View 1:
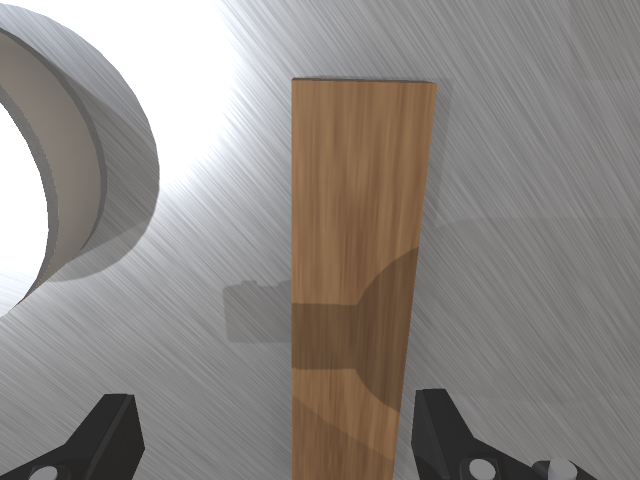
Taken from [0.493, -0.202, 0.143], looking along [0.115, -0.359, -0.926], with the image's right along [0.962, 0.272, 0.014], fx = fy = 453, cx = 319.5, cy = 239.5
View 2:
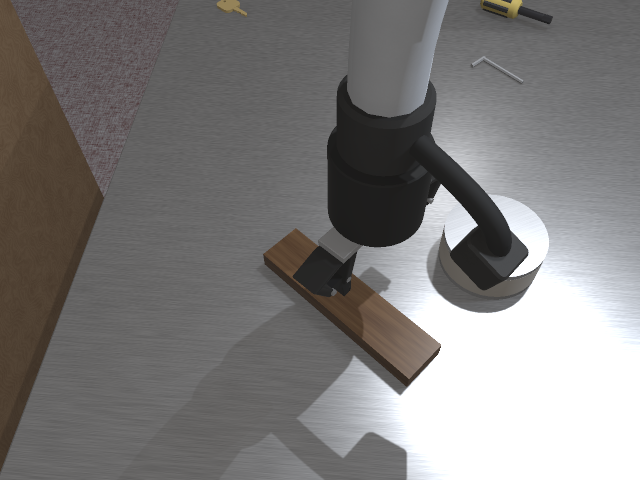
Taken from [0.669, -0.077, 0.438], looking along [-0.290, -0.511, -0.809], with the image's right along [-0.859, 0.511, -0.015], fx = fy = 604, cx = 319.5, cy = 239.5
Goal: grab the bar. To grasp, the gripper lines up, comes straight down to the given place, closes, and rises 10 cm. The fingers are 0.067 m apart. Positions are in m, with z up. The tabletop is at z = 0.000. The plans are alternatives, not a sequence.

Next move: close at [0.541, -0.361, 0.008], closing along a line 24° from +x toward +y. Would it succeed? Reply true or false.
true

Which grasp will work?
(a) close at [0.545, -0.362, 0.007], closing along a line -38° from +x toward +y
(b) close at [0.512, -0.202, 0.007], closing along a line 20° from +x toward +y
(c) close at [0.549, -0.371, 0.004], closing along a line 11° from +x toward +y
(b)

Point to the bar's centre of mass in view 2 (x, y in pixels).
[347, 301]

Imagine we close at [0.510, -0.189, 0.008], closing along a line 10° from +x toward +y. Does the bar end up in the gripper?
No

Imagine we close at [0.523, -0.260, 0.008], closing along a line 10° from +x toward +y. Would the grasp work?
Yes.

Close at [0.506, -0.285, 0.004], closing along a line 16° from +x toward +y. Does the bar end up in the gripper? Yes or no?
No
